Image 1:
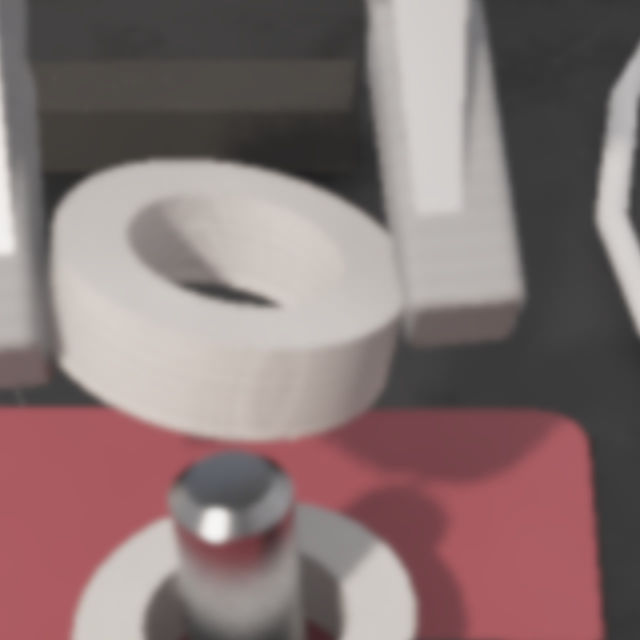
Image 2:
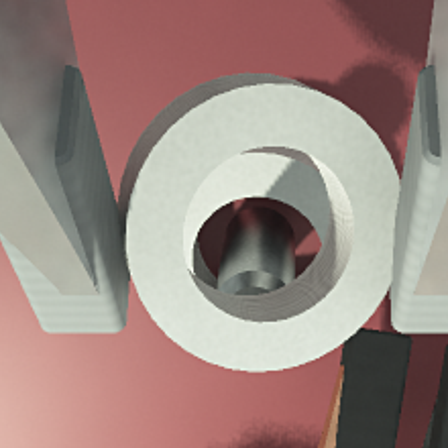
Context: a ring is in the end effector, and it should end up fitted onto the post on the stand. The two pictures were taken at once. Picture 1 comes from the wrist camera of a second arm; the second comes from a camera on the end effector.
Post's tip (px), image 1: (229, 480)
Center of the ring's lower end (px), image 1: (218, 337)
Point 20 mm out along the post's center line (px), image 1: (208, 297)
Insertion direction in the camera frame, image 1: [0.00, 0.76, 0.65]
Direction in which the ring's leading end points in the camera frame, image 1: [-0.23, 0.82, 0.53]
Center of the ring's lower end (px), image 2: (251, 216)
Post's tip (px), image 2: (254, 314)
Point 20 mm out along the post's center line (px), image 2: (248, 390)
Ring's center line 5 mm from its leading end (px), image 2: (260, 227)
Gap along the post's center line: 4.2 mm
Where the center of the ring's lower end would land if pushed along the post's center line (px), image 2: (252, 204)
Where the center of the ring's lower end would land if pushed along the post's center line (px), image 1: (222, 373)

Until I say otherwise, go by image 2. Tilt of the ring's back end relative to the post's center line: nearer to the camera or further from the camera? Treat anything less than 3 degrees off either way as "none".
Nearer

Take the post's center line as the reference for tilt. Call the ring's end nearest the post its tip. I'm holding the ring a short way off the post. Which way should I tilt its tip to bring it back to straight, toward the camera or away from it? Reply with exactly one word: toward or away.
toward

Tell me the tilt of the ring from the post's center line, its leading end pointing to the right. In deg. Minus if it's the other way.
-13.9

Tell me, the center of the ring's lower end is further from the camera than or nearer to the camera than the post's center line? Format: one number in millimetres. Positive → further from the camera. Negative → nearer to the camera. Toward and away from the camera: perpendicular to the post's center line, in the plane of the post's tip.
-14.4

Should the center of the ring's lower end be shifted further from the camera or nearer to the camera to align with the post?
Further

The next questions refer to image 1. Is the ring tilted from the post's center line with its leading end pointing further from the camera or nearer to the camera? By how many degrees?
5.0 degrees nearer

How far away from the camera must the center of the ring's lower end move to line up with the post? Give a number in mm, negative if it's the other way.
-14.5

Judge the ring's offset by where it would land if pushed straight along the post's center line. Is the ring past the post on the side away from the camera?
Yes
